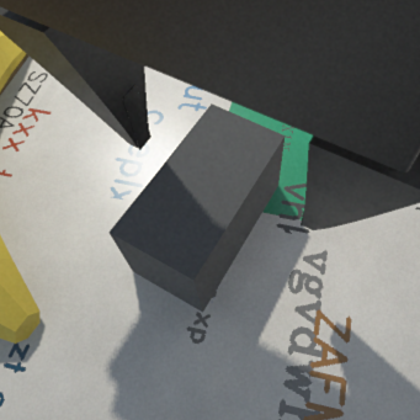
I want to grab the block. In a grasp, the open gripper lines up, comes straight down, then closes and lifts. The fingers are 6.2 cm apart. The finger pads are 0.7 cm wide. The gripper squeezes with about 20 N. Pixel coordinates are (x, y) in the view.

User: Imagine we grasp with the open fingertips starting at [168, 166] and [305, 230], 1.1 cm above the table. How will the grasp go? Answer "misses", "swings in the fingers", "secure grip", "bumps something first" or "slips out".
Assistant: secure grip
